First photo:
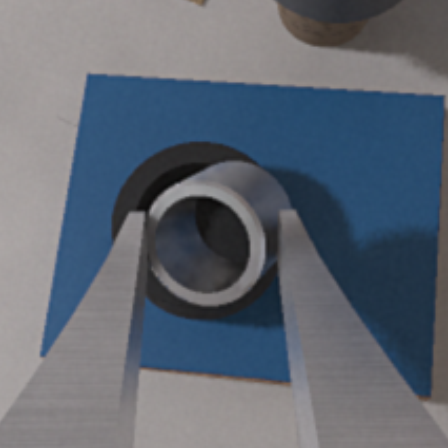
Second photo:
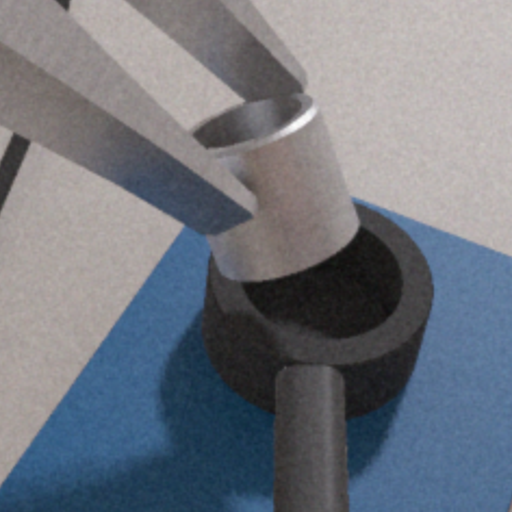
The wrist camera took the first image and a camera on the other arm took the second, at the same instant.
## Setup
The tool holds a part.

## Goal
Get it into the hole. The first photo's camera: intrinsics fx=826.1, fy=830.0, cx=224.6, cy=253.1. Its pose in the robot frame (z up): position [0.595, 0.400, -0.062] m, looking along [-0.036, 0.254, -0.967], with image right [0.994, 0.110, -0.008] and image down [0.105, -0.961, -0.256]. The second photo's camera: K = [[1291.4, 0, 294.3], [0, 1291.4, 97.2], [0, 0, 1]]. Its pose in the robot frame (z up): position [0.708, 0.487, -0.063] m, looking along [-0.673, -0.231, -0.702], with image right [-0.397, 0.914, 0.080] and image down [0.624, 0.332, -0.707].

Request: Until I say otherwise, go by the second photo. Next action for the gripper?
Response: Tilt the part's rear end 26.9 degrees to the right and 20.8 degrees toward the viewer, pivoting on its leading end. Move the part 6.0 mm to the right and 9.1 mm away from the viewer. Then guide it straight in.
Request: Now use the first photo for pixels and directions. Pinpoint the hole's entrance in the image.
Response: (196, 221)
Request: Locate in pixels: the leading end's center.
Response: (237, 218)
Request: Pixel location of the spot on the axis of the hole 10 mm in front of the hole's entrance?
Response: (190, 206)
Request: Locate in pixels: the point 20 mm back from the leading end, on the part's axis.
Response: (202, 244)
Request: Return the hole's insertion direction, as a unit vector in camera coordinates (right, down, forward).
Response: [0.09, 0.26, 0.96]
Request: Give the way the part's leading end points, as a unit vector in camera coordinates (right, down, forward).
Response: [0.31, -0.26, 0.91]
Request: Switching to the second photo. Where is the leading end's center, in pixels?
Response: (288, 243)
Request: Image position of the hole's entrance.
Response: (321, 274)
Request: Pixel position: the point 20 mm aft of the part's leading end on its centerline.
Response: (245, 124)
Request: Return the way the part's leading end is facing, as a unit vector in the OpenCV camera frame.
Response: [0.31, 0.91, 0.29]
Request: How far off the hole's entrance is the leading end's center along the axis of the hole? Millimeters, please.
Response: 15.6 mm
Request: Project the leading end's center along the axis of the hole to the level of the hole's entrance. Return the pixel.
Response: (277, 309)
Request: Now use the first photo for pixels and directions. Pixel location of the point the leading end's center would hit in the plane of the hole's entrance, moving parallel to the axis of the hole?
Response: (242, 240)
